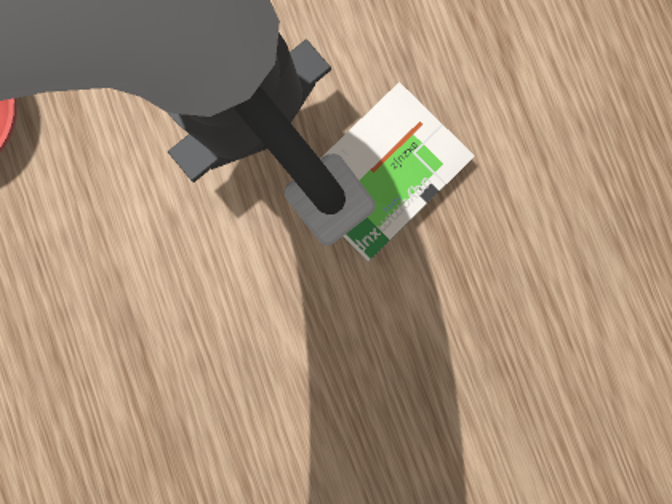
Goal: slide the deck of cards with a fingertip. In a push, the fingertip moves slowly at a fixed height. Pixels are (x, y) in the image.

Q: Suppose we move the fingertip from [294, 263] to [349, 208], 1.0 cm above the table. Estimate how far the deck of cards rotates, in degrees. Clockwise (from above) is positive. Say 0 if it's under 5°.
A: 0
